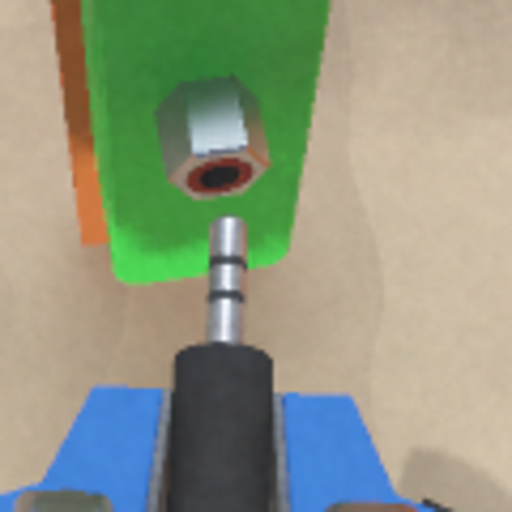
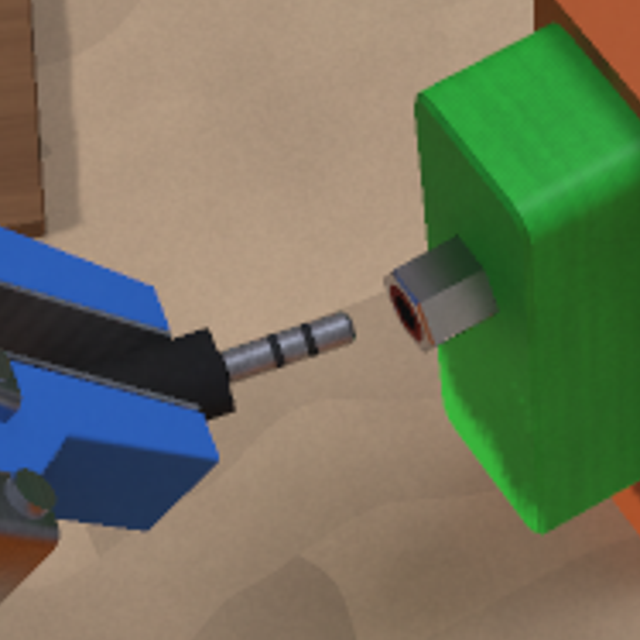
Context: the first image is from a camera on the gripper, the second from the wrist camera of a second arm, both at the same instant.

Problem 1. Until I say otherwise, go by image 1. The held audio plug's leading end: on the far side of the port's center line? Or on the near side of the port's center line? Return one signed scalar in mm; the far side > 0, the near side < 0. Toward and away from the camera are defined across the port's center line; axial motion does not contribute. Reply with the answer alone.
-2.4

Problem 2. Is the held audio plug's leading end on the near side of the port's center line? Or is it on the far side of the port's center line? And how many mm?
2.4 mm to the near side

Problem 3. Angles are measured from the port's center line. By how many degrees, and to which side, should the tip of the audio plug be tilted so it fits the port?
12° to the left

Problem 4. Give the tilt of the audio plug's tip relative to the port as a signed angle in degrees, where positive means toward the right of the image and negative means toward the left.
+12°

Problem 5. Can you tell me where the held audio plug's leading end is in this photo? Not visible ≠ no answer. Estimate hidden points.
[229, 221]

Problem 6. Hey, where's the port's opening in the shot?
[219, 176]

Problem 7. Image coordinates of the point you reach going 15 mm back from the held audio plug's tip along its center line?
[223, 371]

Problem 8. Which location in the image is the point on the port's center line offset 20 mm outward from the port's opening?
[257, 367]

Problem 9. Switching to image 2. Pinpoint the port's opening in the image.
[406, 313]

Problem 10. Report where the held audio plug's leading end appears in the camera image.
[351, 325]

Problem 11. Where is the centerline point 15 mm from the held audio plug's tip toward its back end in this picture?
[211, 372]

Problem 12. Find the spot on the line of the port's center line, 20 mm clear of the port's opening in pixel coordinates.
[237, 403]

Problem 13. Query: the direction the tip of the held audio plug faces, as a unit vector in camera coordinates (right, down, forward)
[0.94, -0.32, 0.13]

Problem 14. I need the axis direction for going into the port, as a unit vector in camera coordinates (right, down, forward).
[0.85, -0.47, 0.24]

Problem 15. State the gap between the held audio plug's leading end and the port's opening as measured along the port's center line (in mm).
6.2

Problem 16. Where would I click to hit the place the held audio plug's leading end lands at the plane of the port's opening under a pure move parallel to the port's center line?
[403, 297]

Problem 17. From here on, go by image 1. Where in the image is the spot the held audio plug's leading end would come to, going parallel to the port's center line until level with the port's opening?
[217, 163]

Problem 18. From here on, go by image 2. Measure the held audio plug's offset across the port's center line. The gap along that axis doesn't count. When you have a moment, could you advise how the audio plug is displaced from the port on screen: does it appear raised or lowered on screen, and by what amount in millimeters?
Raised, 1.5 mm

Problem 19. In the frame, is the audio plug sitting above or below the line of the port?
Above

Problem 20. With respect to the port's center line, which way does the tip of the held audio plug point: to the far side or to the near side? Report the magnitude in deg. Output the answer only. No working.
7° to the near side
